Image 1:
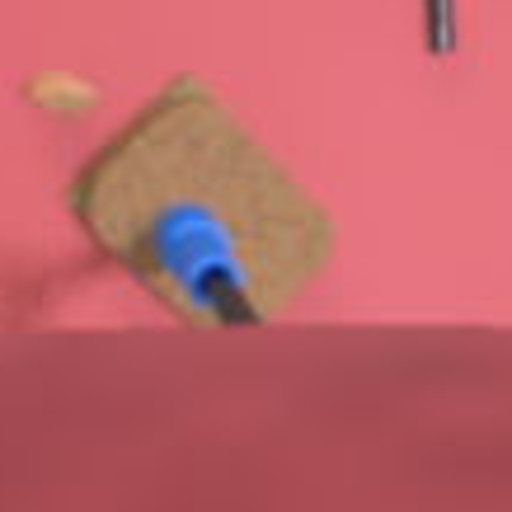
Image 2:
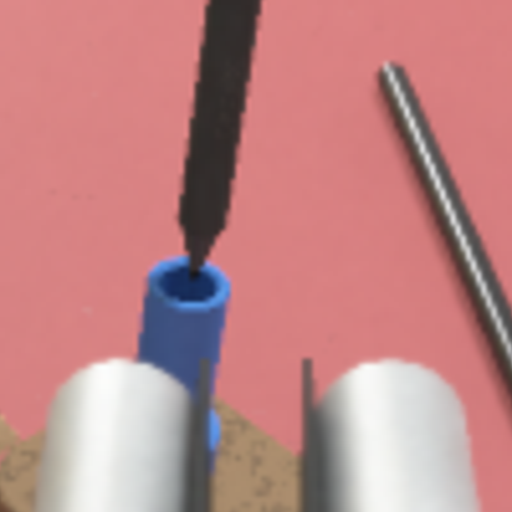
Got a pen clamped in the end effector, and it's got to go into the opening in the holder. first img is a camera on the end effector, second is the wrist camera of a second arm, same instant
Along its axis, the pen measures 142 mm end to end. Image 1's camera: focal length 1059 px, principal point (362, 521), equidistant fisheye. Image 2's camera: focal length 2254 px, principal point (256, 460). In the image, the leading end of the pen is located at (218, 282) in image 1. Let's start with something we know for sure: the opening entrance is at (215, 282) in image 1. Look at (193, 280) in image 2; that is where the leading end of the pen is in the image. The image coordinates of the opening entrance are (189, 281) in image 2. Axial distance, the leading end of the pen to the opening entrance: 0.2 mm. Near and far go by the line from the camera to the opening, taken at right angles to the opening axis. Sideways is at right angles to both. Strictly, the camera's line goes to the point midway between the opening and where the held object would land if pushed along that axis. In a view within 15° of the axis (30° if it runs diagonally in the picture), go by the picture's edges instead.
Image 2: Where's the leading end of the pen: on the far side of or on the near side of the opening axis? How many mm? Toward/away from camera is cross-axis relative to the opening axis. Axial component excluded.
0.1 mm to the far side
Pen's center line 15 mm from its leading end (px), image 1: (229, 301)
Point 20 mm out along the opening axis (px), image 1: (229, 308)
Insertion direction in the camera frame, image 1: [-0.28, -0.47, 0.84]
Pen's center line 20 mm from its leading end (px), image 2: (209, 171)
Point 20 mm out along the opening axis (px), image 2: (204, 172)
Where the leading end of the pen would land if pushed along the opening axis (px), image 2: (193, 281)
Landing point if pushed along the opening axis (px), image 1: (218, 282)
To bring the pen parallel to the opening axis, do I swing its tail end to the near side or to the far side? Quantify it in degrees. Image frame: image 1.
0°
